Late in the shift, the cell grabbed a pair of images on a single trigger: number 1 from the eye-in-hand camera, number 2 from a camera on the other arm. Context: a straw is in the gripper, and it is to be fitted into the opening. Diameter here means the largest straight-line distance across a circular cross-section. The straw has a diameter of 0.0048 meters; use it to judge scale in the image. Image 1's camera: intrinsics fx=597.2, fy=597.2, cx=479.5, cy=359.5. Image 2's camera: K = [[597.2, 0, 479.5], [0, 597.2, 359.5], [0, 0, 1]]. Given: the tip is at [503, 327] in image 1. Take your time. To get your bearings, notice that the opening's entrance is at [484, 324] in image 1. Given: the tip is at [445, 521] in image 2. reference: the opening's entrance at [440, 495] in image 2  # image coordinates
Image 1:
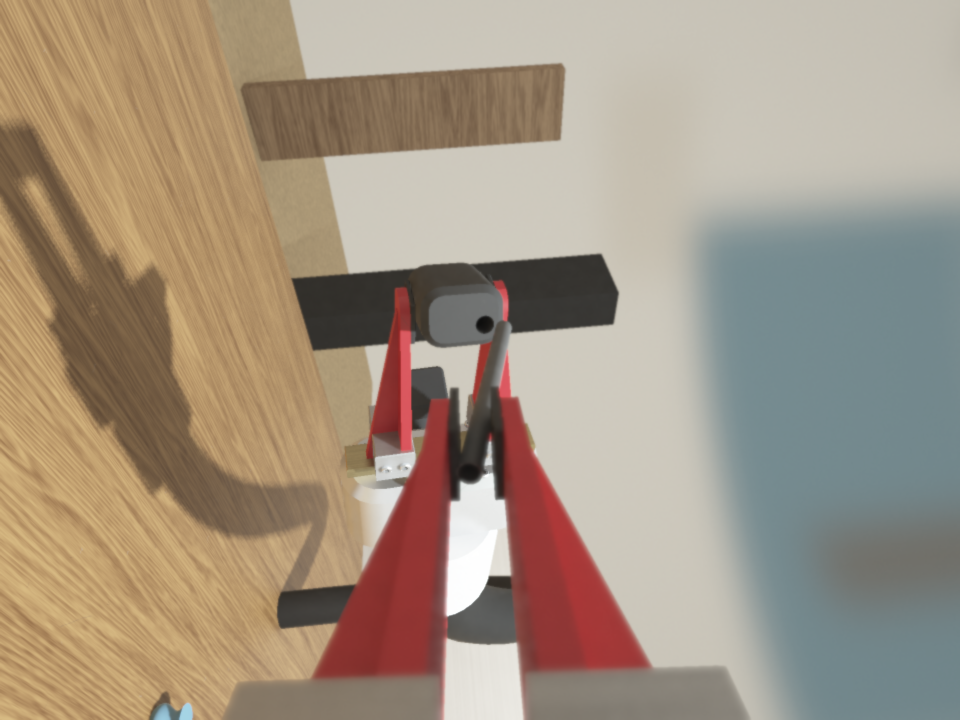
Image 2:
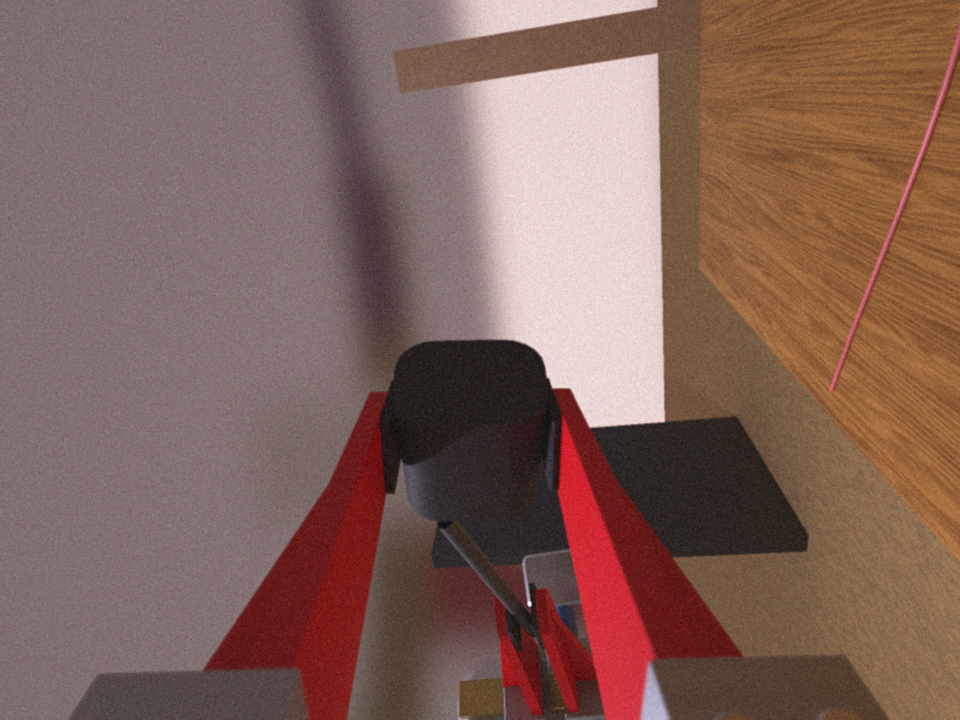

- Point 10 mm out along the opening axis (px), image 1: [492, 334]
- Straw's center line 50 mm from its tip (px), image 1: [486, 401]
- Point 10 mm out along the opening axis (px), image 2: [442, 518]
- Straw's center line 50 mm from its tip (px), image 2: [507, 597]
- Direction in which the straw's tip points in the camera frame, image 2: [-0.35, -0.66, -0.66]
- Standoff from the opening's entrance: 22.6 mm
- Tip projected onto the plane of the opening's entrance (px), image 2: [441, 470]
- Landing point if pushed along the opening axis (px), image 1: [484, 306]
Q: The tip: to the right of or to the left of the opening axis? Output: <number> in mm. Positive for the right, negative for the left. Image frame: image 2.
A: 0.6
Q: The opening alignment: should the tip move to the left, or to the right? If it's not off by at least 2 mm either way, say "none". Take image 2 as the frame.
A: none
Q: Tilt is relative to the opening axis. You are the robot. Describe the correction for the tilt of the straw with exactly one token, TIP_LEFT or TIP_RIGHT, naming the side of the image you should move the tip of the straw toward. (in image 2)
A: TIP_RIGHT
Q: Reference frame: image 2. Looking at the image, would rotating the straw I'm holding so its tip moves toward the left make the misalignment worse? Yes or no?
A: Yes
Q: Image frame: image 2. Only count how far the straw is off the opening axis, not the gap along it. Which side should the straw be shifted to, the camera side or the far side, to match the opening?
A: The camera side, 6.6 mm.
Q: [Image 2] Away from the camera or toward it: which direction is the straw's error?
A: Away from the camera.
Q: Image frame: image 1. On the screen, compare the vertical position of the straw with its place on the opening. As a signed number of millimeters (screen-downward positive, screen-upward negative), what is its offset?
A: -6.6 mm
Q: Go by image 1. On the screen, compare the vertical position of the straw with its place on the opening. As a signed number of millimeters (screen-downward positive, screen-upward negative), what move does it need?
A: +6.6 mm
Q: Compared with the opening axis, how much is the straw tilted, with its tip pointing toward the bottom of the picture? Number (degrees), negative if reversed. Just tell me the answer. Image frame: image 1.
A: 0
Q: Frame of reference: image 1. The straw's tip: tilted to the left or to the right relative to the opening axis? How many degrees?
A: Right, 21°
